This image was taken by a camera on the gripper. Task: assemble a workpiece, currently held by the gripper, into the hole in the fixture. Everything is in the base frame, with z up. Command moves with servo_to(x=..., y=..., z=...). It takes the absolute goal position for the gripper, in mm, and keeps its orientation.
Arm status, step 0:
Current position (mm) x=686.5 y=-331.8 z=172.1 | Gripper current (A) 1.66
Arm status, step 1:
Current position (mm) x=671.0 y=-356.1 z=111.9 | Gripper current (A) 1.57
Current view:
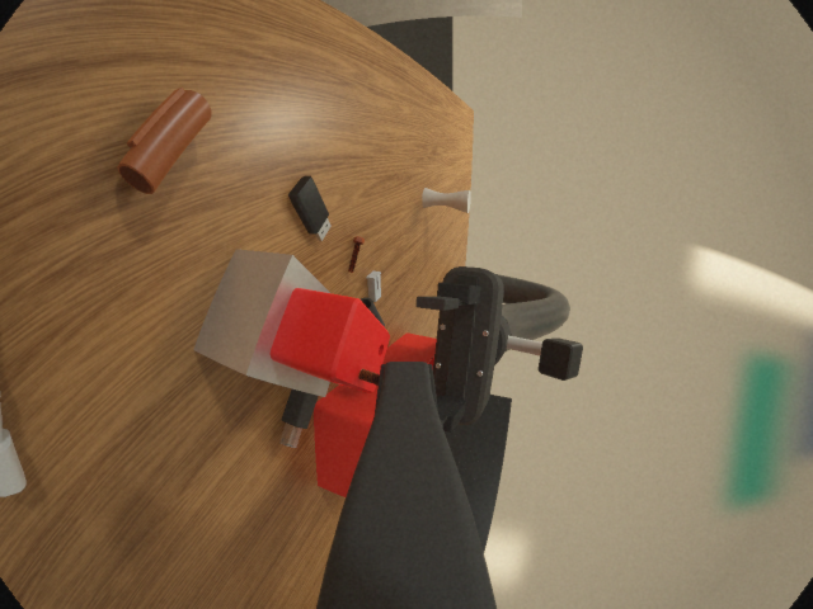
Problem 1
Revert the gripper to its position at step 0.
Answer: servo_to(x=686.5, y=-331.8, z=172.1)
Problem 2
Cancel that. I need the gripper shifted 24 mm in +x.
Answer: servo_to(x=695.0, y=-356.1, z=111.9)
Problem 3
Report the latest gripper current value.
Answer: 1.57 A
